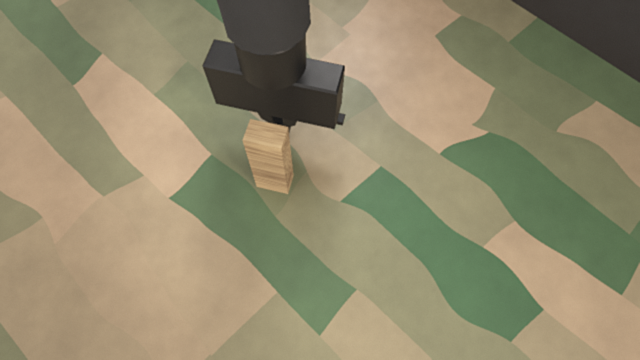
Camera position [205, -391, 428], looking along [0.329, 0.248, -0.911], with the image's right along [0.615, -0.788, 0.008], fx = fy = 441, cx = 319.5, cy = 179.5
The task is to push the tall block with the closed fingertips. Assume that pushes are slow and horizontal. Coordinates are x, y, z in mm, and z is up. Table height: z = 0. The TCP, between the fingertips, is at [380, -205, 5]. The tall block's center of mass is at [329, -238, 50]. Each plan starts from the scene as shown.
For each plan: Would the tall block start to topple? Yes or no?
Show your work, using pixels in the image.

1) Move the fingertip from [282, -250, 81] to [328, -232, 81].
Center of mass: [270, 159]
Path: [242, 189] to [261, 141]
The push is 81 mm up, and the edge of the base is 12 mm past the center of mass.
Tipping takes table friction over about 0.1, and most tables have more.
Answer: Yes

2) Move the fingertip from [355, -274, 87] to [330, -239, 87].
Center of mass: [270, 159]
Path: [317, 142] to [269, 140]
The push is 87 mm up, and the edge of the base is 18 mm past the center of mass.
Tipping takes table friction over about 0.2, and most tables have more.
Answer: Yes
